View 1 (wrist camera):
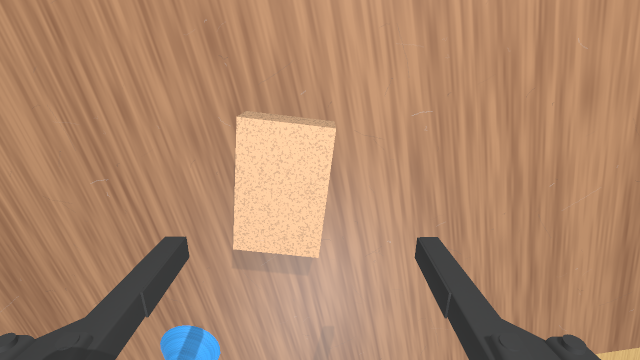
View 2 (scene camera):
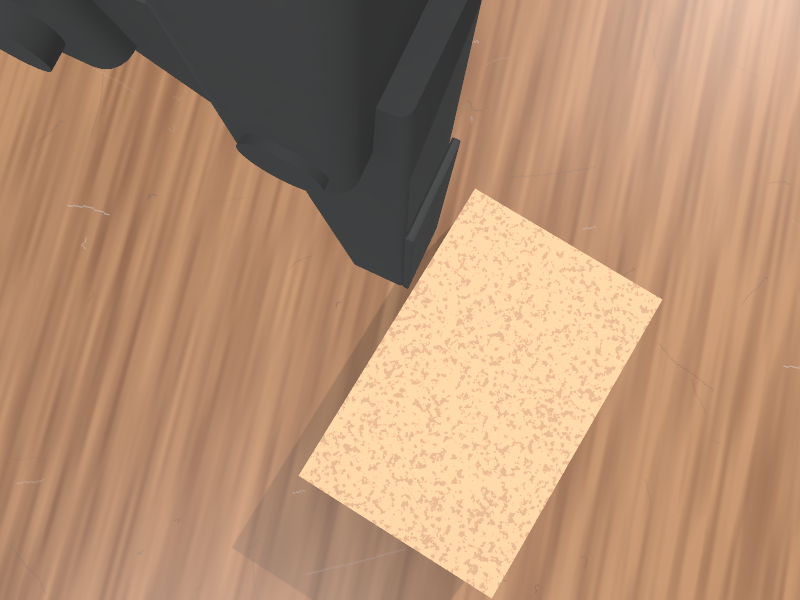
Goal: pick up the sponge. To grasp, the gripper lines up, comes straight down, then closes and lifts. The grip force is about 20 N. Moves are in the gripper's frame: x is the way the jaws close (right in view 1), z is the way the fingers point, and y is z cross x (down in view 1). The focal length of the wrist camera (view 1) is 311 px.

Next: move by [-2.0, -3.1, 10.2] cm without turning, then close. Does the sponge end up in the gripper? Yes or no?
Yes
